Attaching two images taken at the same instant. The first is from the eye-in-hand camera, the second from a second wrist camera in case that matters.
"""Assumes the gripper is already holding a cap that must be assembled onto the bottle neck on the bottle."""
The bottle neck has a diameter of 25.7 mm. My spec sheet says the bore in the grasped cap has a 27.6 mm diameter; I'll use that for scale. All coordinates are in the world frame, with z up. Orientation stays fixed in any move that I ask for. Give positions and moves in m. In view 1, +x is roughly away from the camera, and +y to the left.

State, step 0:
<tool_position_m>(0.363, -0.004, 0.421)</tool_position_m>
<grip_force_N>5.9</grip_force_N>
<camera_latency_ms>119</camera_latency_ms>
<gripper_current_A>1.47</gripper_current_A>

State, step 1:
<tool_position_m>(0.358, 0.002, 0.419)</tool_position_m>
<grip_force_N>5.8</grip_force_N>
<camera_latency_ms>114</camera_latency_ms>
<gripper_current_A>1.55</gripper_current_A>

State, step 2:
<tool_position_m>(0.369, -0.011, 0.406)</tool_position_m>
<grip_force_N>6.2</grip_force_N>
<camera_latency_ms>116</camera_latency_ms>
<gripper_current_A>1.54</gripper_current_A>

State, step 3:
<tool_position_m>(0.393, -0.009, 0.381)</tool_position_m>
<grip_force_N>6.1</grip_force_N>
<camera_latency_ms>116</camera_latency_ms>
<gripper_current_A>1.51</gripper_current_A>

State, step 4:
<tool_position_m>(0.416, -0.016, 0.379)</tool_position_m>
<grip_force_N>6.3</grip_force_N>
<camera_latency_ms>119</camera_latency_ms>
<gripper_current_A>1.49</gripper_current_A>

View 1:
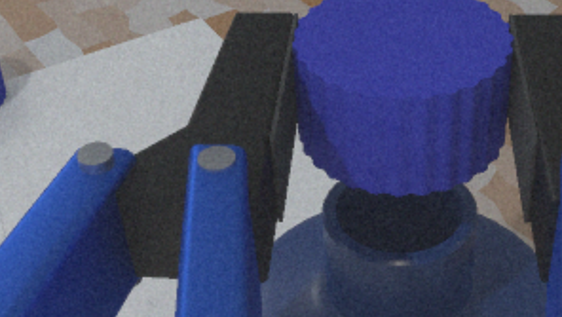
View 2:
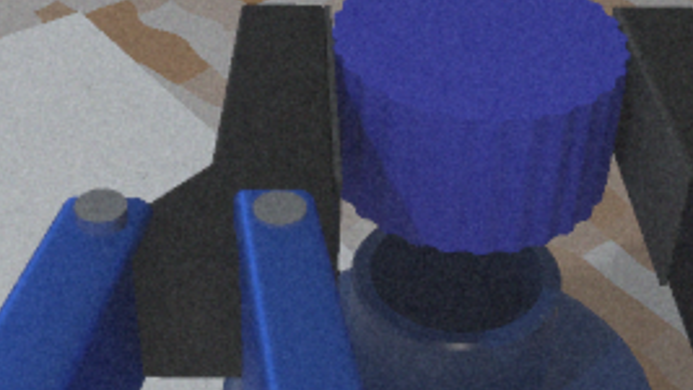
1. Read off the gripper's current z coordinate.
0.379
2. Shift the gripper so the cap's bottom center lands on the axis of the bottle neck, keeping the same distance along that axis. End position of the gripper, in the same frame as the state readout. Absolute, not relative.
(0.413, -0.016, 0.379)
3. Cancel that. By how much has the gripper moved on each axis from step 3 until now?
(0.023, -0.007, -0.002)
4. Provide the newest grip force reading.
6.3 N
